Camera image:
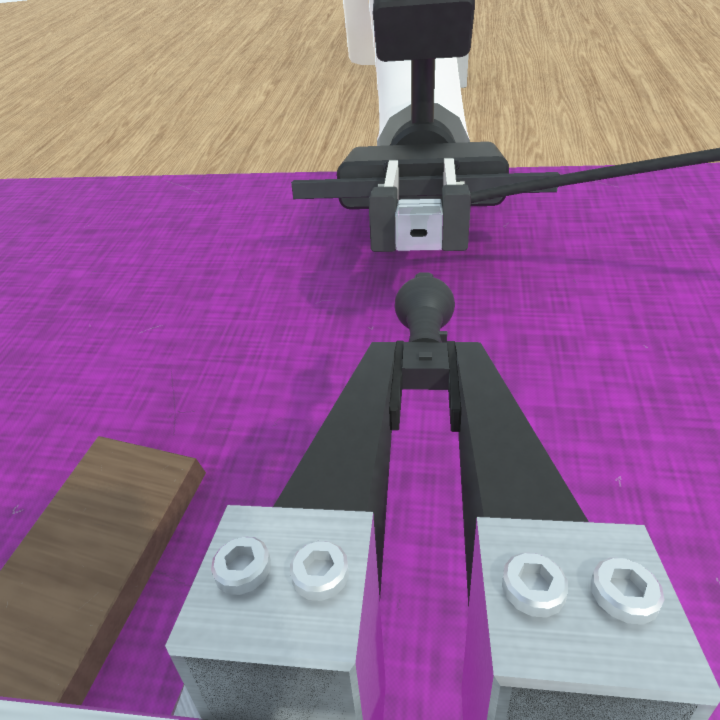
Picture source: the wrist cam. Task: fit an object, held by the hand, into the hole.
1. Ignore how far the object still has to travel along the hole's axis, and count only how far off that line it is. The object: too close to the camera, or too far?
Too far

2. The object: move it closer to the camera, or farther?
Closer

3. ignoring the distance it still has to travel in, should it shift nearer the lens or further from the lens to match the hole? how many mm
nearer the lens, 2 mm

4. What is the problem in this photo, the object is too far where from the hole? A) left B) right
B

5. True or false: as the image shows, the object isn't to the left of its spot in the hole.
True
